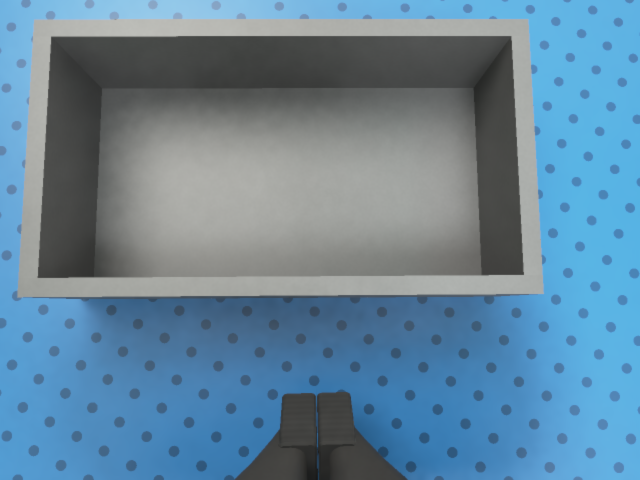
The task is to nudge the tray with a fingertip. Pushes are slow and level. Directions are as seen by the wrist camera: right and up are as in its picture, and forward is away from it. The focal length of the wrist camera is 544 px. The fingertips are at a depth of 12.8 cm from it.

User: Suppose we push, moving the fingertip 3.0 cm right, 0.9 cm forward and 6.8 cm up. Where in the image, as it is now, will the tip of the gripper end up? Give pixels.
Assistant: (437, 135)

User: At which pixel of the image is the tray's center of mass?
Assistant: (286, 175)

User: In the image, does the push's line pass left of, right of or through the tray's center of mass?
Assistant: Right of it

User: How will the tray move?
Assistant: It slides, and turns counterclockwise by about 35° (seen from above).

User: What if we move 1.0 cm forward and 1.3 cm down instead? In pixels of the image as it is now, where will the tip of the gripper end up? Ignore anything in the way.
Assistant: (317, 458)
